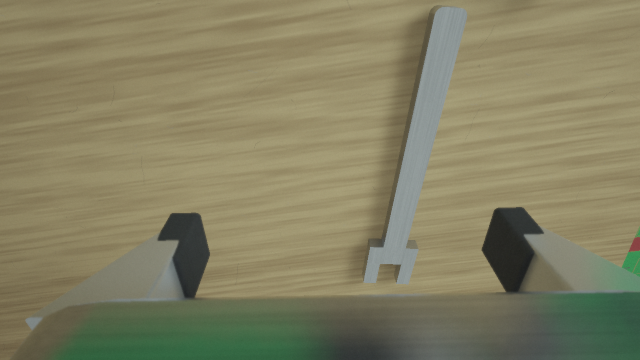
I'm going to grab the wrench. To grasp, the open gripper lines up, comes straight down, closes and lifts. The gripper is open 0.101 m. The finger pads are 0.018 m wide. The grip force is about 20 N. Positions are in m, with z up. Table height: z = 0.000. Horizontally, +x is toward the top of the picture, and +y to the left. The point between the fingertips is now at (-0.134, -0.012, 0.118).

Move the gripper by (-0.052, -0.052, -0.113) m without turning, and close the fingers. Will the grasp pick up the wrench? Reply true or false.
true

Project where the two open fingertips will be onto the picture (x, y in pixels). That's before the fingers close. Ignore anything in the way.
(333, 184) and (473, 182)

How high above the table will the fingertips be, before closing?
0.004 m

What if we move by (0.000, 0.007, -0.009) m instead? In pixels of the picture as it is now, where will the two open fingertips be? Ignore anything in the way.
(193, 220) and (459, 215)

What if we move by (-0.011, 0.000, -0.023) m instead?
(224, 218) and (458, 215)

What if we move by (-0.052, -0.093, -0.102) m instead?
(393, 193) and (538, 191)

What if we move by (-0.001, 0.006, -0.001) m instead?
(190, 236) and (467, 231)
